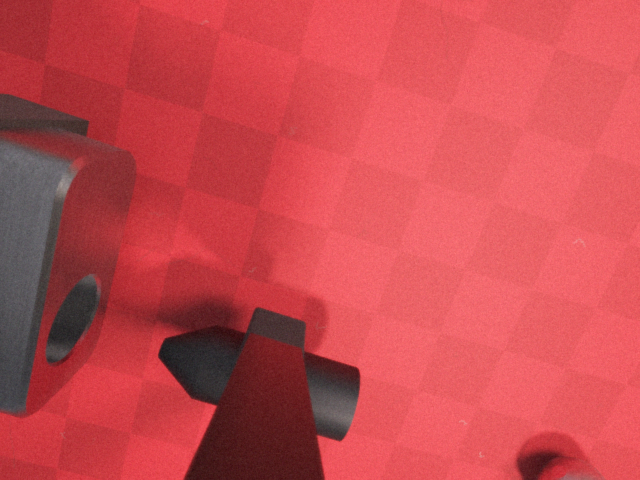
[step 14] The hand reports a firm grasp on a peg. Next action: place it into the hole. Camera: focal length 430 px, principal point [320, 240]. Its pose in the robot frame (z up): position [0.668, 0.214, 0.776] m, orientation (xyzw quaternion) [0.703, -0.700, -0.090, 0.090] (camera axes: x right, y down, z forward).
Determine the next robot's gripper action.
It's lined up and straight, so push it straight in.
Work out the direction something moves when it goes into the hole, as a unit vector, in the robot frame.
[0.32, 0.95, 0.00]
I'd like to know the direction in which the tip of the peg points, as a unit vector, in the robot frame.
[0.32, 0.95, 0.00]
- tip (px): [162, 347]
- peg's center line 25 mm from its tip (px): [246, 373]
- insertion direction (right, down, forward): [-0.95, -0.31, -0.08]
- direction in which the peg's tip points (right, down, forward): [-0.95, -0.31, -0.08]
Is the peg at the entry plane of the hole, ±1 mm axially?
no
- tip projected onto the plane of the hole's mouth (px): [75, 322]
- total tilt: 0°
